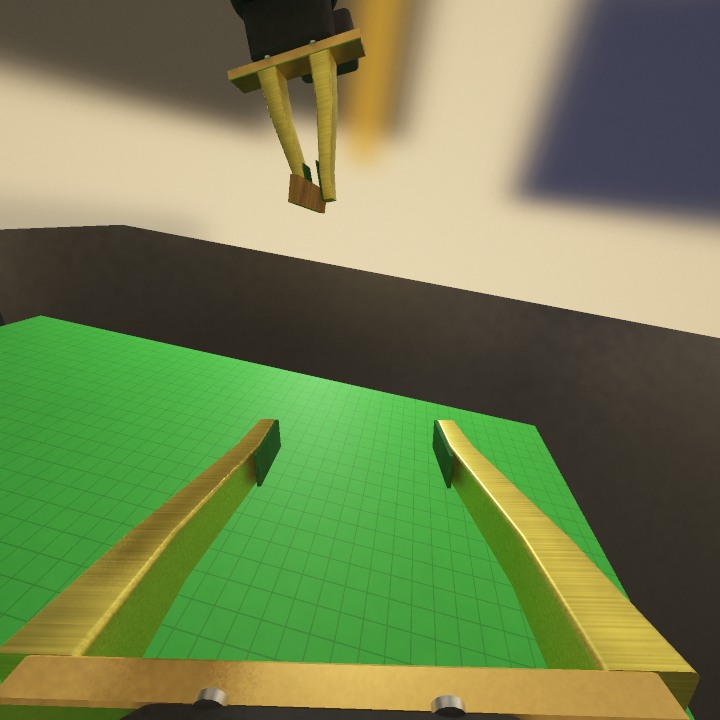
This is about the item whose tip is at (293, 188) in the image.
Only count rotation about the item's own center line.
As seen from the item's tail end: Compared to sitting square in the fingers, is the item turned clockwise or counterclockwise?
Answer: Counterclockwise
